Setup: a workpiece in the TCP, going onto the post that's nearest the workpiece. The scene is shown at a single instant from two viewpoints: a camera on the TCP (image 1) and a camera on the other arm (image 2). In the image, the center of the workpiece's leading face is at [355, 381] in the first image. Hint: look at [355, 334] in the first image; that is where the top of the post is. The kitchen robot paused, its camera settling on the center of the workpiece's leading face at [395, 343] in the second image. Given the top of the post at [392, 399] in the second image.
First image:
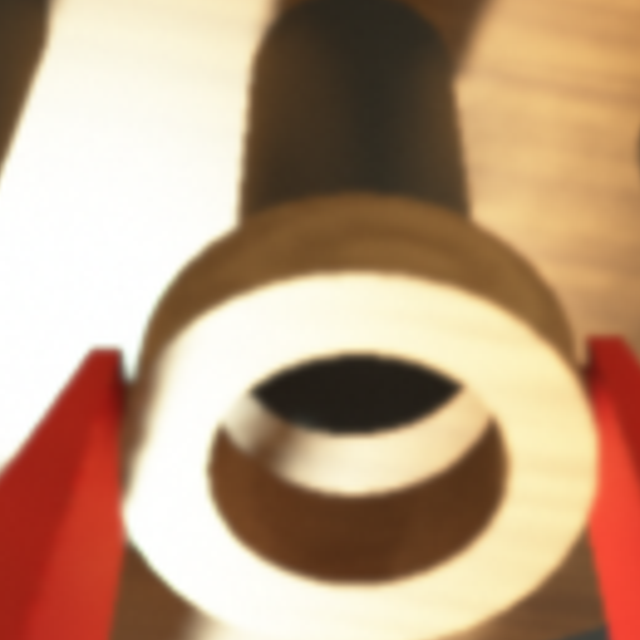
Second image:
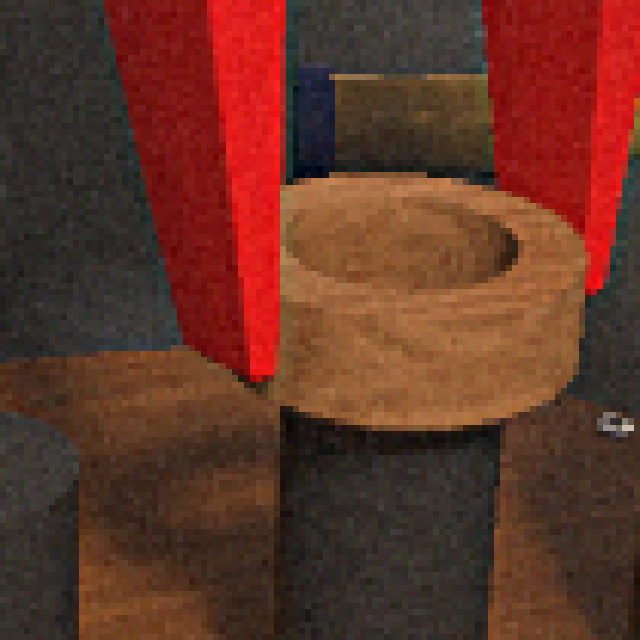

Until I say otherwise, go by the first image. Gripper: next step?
It's lined up and straight, so slide it straight on.
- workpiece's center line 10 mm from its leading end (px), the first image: [357, 454]
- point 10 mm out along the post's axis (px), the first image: [356, 401]
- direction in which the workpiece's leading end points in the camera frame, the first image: [-0.01, -0.45, 0.89]
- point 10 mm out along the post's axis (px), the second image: [397, 320]
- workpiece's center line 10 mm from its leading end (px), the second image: [400, 261]
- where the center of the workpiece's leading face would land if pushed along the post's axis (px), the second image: [392, 399]
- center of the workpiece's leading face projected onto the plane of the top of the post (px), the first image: [355, 334]
